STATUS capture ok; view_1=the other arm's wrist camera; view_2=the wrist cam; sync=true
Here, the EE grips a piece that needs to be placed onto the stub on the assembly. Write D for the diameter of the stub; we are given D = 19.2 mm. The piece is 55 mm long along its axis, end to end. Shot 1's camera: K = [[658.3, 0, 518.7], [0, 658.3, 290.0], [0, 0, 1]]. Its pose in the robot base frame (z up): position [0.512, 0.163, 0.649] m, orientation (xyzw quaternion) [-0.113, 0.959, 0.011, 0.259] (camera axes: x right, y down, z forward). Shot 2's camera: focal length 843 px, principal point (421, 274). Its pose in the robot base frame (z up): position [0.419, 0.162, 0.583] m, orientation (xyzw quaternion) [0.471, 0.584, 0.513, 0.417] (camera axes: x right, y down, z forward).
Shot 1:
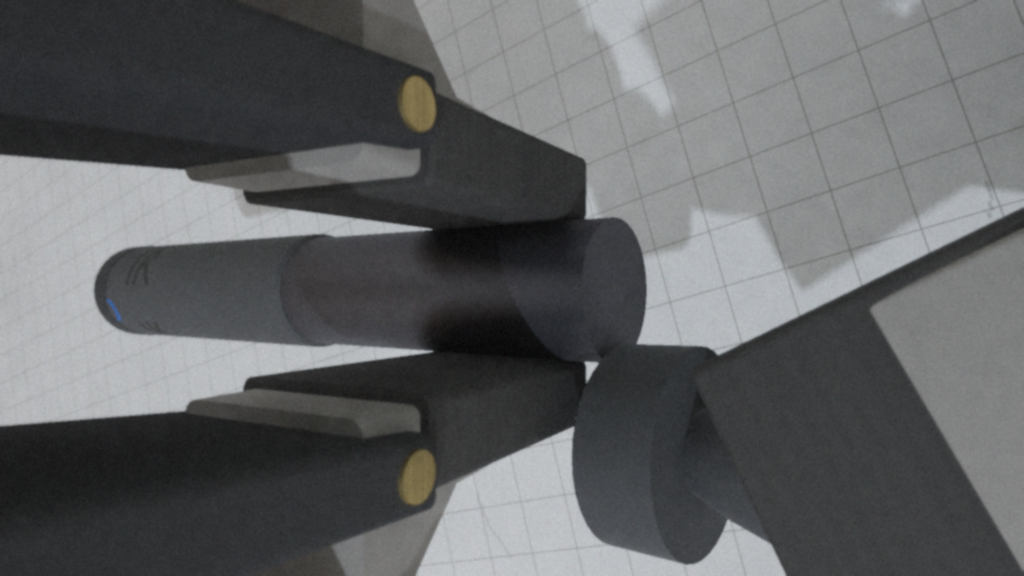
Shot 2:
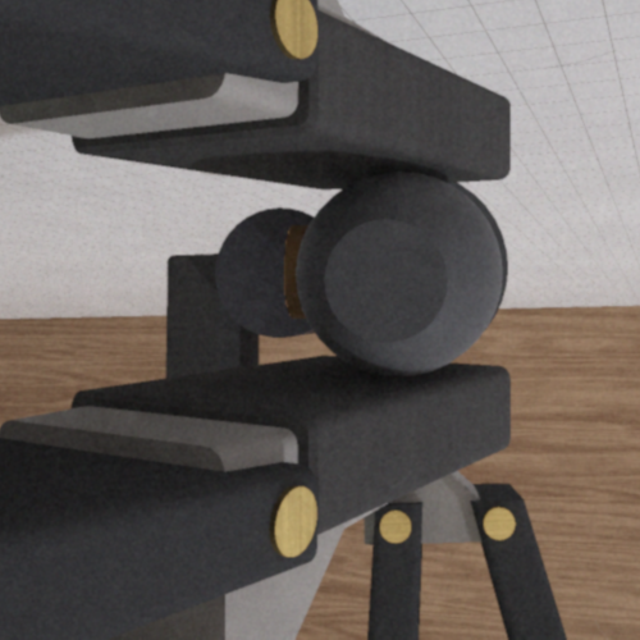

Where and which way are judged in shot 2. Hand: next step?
Swing the piece's back end 5 degrees toward the top of the picture, pivoting on its leading end. Shift the piece 20 mm to the left and 1 mm toward the bottom of the picture. Then guide it straight on.
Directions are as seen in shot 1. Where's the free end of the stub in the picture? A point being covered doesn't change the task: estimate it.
(617, 290)
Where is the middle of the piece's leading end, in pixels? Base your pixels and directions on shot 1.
(625, 442)
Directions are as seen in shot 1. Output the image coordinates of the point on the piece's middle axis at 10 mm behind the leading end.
(698, 452)
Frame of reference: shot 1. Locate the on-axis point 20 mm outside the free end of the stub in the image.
(776, 290)
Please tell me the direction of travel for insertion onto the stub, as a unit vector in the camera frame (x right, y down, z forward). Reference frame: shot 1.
[-0.82, 0.00, 0.57]
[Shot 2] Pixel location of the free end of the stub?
(280, 272)
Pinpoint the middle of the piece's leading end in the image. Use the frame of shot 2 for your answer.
(414, 266)
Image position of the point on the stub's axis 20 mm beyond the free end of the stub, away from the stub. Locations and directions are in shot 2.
(251, 264)
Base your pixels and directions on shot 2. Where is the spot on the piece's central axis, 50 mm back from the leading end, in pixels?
(390, 278)
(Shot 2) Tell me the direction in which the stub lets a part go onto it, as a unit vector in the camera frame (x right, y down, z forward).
[0.01, 0.05, 1.00]
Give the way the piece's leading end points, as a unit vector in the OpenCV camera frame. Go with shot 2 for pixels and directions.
[0.03, -0.03, 1.00]
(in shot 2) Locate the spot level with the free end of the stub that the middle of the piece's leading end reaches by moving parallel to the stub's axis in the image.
(415, 266)
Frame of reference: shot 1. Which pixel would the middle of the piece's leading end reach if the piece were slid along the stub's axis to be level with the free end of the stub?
(618, 441)
